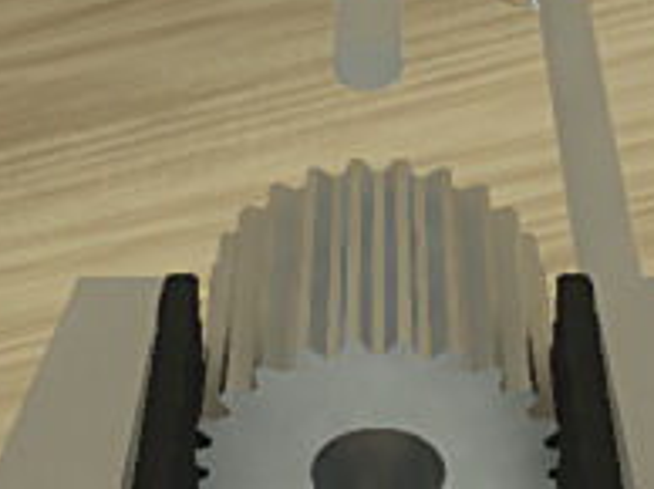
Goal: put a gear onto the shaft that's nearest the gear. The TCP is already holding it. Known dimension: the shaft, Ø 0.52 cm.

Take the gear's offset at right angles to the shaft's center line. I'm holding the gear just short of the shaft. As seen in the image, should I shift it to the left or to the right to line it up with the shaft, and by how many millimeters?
To the left, 0.8 mm
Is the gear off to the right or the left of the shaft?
It's off to the right.
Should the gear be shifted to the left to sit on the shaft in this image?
Yes
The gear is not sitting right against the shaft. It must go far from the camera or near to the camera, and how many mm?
Near to the camera, by 0.6 mm.
